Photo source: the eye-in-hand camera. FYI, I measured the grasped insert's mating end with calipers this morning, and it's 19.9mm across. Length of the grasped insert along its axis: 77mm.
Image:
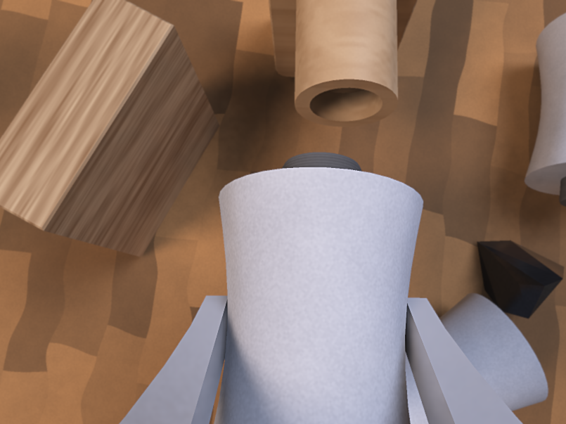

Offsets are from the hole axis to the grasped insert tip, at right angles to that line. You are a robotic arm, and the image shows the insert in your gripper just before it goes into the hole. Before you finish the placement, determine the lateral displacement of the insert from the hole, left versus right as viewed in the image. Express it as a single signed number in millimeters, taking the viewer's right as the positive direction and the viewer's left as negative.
-7 mm

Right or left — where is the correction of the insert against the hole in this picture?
Right

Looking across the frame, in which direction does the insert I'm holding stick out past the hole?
To the left.

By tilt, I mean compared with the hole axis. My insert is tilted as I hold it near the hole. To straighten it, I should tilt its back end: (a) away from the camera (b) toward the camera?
a

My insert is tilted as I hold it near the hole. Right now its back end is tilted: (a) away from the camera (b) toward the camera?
b

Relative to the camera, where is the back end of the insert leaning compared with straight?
Toward the camera

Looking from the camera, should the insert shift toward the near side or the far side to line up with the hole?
Far side

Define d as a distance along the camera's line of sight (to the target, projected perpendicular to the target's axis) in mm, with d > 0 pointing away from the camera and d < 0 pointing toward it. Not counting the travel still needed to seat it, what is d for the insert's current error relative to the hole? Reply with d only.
-24
